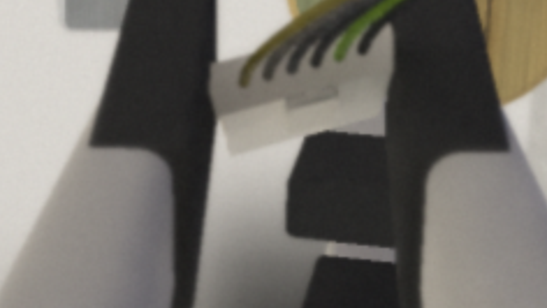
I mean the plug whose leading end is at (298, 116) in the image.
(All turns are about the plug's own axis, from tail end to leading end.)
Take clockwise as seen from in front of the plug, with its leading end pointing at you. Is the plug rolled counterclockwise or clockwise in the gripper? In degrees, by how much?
Clockwise, 17 deg
